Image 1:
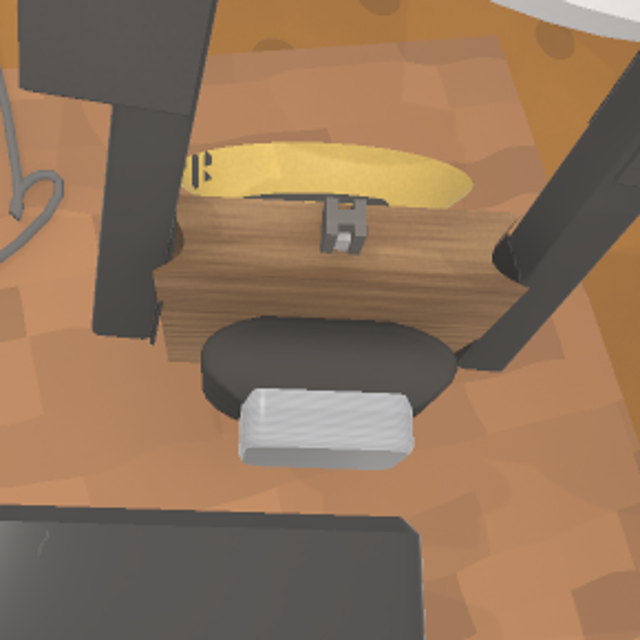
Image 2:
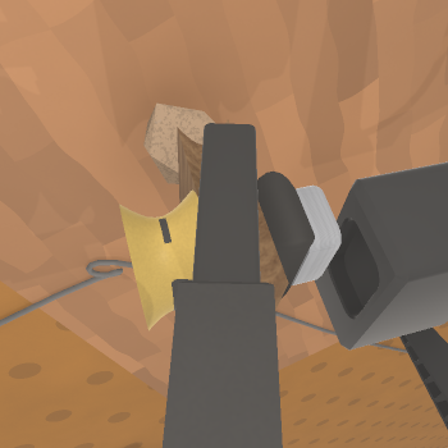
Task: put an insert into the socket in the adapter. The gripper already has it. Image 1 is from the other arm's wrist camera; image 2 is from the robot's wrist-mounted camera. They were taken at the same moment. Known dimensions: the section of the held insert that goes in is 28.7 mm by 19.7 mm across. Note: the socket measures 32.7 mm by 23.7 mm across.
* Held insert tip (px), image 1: [322, 458]
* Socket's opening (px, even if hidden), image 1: [231, 523]
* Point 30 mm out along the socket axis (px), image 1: [236, 342]
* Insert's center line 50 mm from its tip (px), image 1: [323, 199]
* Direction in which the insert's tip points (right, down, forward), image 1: [-0.02, 0.96, -0.28]
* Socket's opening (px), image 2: [350, 270]
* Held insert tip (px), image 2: [318, 233]
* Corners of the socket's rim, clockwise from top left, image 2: [349, 211], [382, 279], [350, 322], [325, 263]
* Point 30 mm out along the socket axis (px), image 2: [262, 291]
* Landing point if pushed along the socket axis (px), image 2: [355, 225]
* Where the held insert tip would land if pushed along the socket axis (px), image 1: [323, 530]
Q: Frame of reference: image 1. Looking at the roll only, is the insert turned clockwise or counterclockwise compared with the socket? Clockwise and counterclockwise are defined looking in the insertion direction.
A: Clockwise
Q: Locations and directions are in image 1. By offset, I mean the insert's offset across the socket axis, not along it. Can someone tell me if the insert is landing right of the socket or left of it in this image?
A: It's landing right of it.
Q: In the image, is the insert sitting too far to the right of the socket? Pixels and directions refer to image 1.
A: Yes
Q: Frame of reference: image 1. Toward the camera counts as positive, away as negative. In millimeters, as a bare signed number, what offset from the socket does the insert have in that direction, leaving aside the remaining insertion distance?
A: -9.1
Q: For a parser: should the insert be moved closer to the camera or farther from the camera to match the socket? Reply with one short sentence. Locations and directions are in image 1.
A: It should be moved closer to the camera.
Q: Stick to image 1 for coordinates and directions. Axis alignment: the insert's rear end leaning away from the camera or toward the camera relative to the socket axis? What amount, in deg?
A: Toward, 1°
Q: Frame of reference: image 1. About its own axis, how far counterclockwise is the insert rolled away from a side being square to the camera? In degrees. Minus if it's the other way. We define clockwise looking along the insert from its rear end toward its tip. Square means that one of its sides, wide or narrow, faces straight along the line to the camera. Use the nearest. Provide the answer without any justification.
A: 8
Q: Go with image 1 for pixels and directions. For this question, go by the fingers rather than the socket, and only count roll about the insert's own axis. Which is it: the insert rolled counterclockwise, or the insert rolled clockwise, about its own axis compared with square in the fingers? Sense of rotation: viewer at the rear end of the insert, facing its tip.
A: Clockwise
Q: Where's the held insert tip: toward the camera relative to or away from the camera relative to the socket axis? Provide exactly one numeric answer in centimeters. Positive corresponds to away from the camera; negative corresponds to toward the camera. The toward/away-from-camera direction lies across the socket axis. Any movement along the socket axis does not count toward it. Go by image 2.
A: -1.15
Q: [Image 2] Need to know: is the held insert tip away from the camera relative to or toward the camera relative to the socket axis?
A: Toward
